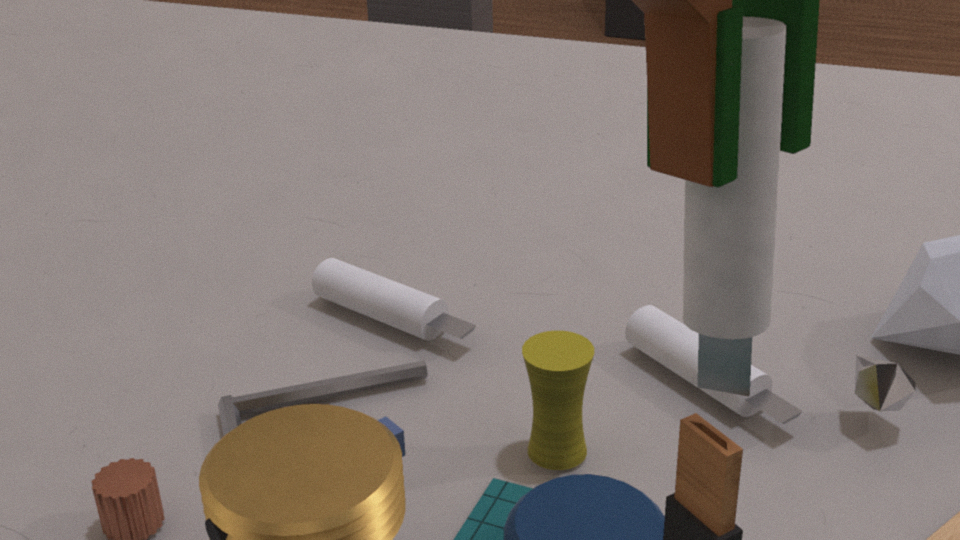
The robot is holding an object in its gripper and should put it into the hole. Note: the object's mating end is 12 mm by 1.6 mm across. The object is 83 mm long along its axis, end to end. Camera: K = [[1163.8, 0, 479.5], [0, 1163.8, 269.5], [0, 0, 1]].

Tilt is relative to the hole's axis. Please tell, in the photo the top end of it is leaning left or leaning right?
left
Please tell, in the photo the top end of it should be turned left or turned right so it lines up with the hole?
right
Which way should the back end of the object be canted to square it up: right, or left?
It should be canted right.
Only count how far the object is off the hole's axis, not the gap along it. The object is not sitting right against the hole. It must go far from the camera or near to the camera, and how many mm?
Near to the camera, by 8 mm.
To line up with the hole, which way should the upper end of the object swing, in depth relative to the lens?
Toward the lens
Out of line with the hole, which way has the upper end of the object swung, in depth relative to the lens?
Away from the lens
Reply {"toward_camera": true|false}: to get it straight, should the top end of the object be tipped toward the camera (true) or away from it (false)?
{"toward_camera": true}
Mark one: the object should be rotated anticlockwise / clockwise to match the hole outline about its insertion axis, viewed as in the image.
clockwise
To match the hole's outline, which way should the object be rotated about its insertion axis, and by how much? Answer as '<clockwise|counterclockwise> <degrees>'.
clockwise 33
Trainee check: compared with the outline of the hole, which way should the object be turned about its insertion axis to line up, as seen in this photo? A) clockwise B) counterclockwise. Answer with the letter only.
A
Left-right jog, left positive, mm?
2 mm
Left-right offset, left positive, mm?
-2 mm
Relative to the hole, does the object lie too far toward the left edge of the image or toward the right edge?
It lies too far toward the right edge.
